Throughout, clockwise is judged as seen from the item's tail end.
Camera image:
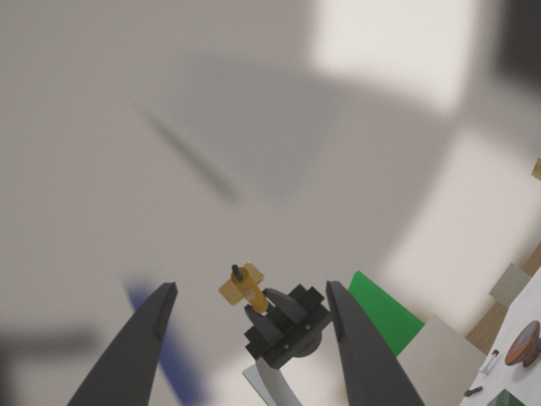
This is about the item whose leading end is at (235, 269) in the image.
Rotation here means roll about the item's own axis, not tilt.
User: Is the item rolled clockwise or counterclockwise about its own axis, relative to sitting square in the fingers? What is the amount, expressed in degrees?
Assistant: 20° counterclockwise
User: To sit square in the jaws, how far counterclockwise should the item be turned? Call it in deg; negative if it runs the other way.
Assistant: -20
